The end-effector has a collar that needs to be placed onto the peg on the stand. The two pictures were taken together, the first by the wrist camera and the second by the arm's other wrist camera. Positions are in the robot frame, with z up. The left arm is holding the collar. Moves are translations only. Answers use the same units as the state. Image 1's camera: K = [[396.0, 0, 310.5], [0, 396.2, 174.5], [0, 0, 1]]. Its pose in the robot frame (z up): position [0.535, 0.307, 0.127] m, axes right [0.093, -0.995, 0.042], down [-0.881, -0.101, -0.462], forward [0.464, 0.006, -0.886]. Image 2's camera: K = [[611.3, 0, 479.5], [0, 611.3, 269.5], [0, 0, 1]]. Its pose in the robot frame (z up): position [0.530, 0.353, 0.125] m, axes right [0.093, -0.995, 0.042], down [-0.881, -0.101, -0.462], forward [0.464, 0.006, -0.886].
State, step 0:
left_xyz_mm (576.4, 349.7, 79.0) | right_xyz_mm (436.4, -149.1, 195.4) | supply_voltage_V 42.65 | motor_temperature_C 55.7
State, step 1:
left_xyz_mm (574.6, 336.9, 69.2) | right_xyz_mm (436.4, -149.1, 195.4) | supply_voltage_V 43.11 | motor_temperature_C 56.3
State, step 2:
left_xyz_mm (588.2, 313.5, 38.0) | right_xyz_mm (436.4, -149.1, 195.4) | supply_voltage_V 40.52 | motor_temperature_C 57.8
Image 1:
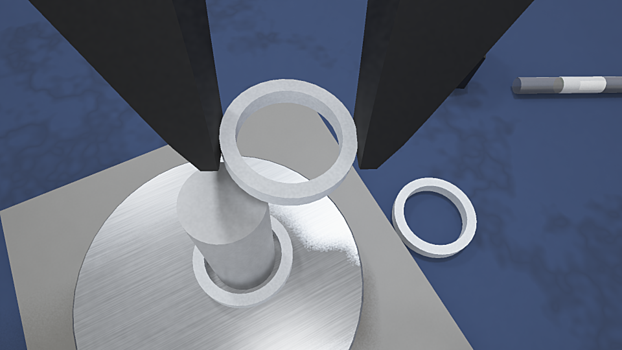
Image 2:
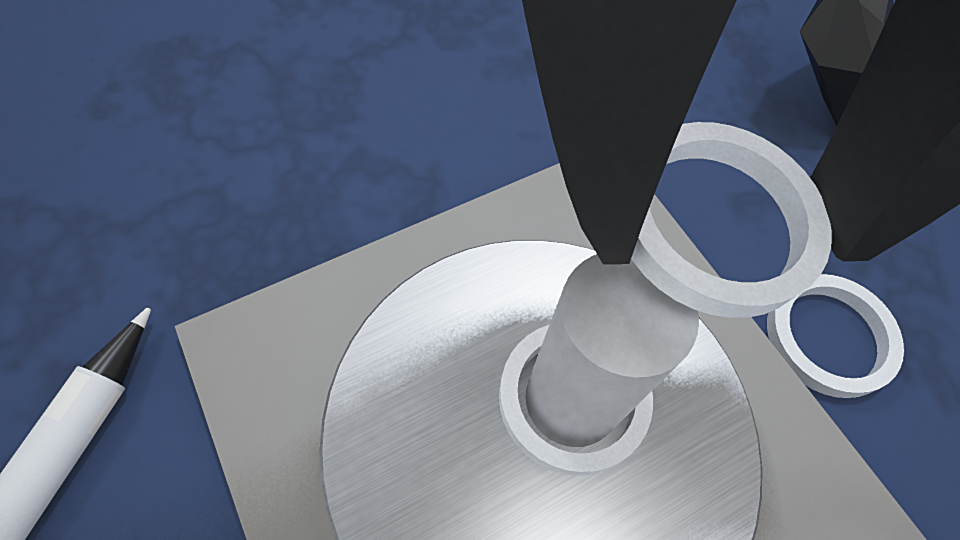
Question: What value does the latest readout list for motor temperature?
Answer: 57.8 C

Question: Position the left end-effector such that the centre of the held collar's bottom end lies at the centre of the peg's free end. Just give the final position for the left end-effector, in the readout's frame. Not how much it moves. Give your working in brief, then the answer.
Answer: Now at (588.2, 313.5, 38.0)
Move by (-17.3, 14.5, -1.5)
x: 588.2 - 17.3 = 570.9
y: 313.5 + 14.5 = 328.0
z: 38.0 - 1.5 = 36.5
=> (570.9, 328.0, 36.5)
